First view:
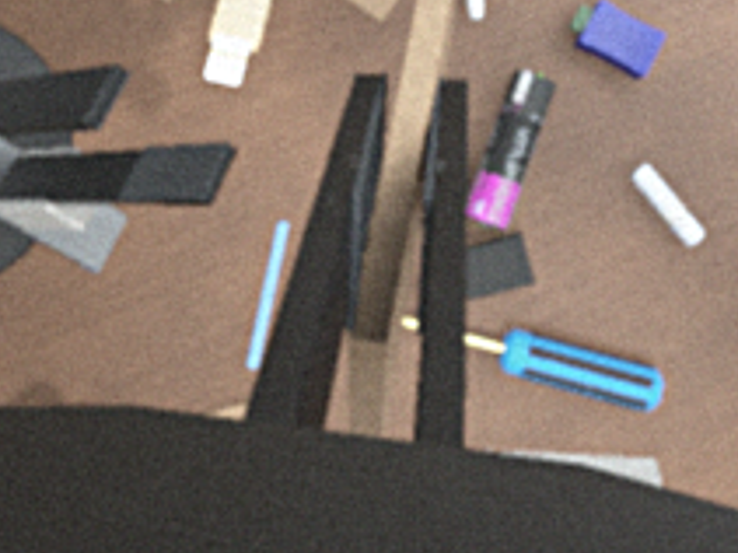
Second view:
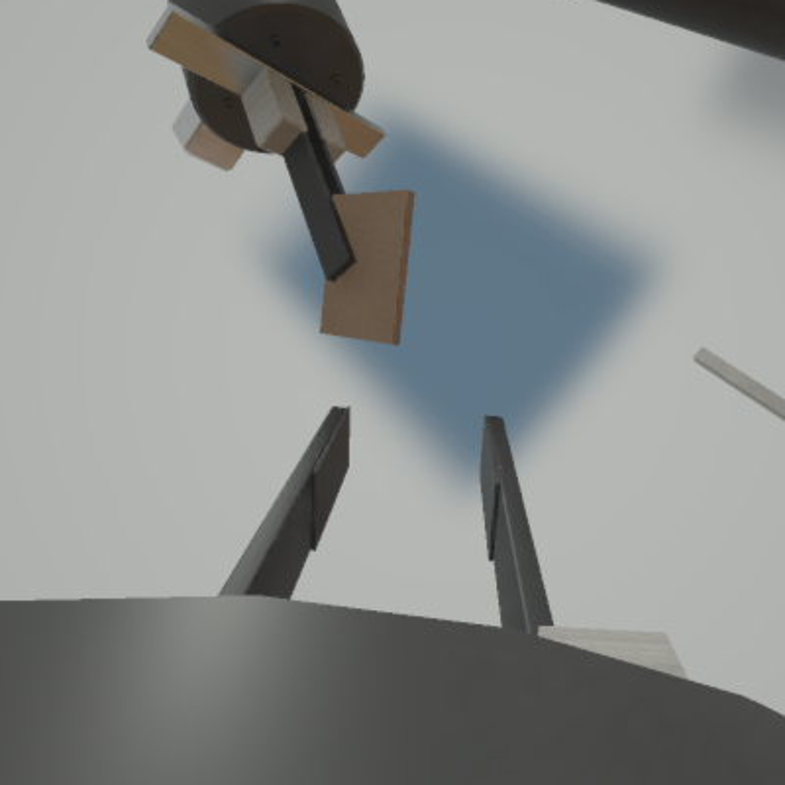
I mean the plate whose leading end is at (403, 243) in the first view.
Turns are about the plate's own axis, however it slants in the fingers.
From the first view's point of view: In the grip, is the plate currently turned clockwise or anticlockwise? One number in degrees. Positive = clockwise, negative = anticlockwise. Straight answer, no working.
5
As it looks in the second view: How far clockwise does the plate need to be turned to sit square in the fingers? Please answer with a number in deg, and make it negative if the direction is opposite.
5
